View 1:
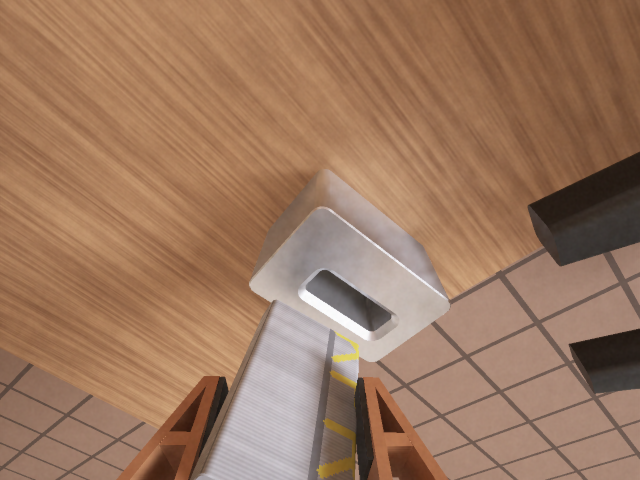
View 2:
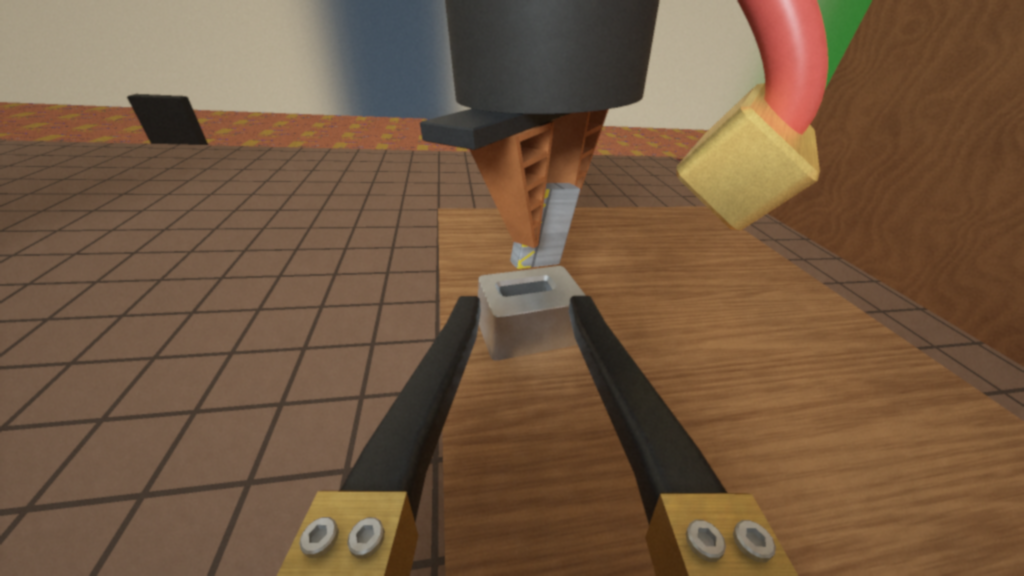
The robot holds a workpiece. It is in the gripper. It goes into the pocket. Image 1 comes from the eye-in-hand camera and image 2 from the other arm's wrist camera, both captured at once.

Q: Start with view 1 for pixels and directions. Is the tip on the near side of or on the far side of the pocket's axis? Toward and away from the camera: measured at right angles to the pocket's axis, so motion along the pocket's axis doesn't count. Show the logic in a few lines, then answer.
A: View 1: tip at [310, 332], pocket at [349, 307]
View 2: tip at [535, 262], pocket at [526, 285]
Let g be the gap along the axis, d the offset away from view 1's camera, and s the offset to the right in view 1
s ≈ -11.2 mm
In view 1 it looks 6.2 mm out along the axis: 0.67 g + 0.74 d + 0.06 s = 6.2
In view 2 it looks 3.5 mm across the axis (right is positive): -0.9 d - 0.44 s = 3.5
Solving: g = 8.5 mm, d = 1.6 mm
Answer: Far side
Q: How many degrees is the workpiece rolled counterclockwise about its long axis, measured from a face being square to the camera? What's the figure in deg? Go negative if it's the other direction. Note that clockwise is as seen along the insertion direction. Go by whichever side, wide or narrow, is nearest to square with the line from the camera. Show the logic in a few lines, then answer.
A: Across its tip, its midline runs from [267, 308] to [352, 354]
Square to the camera, that would run from [262, 320] to [359, 343]
So it's rolled about 20° clockwise
Answer: -20
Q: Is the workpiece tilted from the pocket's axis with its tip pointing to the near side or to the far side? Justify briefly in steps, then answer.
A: If it were straight, the workpiece would be seen about 47° from end-on
It's seen about 44° from end-on
Its tail end leans 47 - 44 = 3° to the near side, so its tip points to the far side
Answer: Far side
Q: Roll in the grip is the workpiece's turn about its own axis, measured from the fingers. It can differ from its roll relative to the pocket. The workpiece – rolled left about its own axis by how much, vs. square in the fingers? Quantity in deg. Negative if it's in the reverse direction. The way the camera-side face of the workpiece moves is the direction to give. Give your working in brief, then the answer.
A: Across its tip, its midline runs from [267, 308] to [352, 354]
Square in the fingers, that would run from [262, 326] to [360, 338]
So it's rolled about 29° right
Answer: -29
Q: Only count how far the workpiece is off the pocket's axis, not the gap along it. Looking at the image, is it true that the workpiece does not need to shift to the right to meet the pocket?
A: No
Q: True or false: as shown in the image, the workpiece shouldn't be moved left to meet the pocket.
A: True
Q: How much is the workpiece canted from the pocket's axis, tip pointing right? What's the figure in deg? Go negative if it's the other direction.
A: 6
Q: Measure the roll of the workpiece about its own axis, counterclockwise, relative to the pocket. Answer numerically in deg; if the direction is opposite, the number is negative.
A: 9
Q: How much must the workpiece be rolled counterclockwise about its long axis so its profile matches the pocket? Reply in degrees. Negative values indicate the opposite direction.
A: -9
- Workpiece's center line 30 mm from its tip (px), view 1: [285, 443]
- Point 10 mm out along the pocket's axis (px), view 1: [351, 332]
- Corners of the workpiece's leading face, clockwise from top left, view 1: [274, 297], [361, 345], [343, 363], [260, 318]
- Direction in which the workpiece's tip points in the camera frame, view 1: [0.14, -0.45, 0.88]
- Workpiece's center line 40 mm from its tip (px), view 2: [552, 190]
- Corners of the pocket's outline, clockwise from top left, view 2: [497, 283], [547, 277], [554, 287], [503, 294]
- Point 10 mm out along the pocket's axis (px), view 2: [527, 269]
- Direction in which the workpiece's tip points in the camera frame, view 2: [-0.17, 0.82, 0.54]
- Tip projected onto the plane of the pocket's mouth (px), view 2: [533, 274]
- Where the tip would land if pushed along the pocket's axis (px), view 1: [312, 310]
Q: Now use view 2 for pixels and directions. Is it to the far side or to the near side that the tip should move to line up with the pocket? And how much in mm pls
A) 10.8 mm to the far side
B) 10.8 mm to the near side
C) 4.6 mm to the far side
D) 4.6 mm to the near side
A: B
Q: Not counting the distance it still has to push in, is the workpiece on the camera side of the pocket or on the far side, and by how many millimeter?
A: On the far side, 10.8 mm.
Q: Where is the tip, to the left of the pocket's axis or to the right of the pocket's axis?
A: Right
